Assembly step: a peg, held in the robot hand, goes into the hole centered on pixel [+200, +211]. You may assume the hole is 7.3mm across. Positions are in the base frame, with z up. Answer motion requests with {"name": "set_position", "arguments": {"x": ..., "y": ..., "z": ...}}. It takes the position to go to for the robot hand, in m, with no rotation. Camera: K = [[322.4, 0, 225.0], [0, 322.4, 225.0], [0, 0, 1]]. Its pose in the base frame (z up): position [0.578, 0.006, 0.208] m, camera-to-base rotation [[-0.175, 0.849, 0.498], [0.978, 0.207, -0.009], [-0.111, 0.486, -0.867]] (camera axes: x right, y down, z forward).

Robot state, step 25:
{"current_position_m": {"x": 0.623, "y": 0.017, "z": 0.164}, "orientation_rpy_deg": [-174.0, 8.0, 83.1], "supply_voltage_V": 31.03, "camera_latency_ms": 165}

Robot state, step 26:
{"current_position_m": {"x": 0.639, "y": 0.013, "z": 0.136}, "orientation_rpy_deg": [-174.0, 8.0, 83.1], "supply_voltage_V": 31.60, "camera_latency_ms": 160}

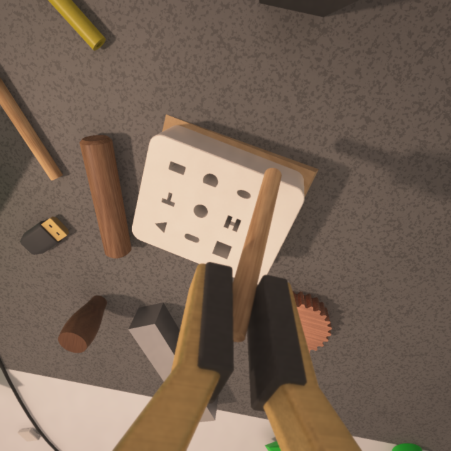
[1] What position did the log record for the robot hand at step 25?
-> {"x": 0.623, "y": 0.017, "z": 0.164}
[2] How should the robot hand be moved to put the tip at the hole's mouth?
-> {"name": "set_position", "arguments": {"x": 0.669, "y": -0.015, "z": 0.123}}
